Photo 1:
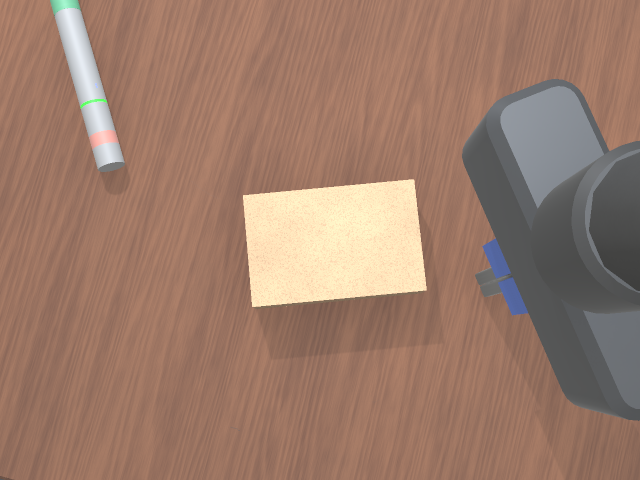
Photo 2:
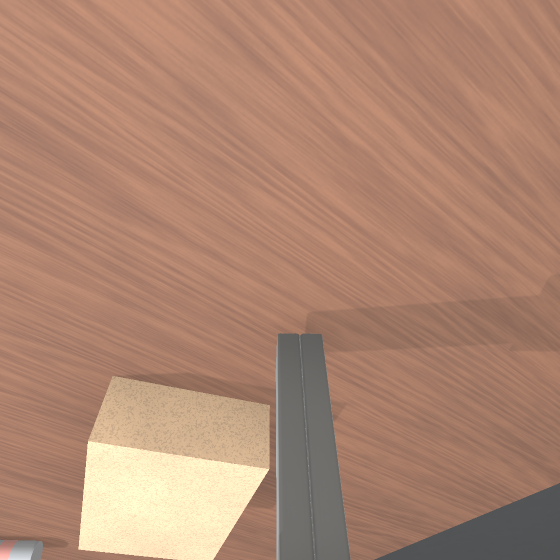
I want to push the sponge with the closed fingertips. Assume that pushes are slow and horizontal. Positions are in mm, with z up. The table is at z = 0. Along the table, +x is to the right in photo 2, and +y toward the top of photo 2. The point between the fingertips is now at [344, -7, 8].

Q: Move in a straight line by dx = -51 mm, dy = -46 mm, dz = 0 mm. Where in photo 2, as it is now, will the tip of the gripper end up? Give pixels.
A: [170, 428]

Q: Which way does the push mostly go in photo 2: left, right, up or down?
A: left

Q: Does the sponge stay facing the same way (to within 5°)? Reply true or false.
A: false
